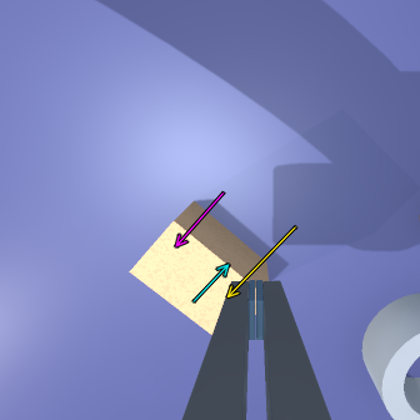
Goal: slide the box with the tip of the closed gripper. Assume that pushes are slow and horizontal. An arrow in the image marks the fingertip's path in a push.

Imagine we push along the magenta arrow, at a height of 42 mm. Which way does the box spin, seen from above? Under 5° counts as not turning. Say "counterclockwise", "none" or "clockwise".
counterclockwise
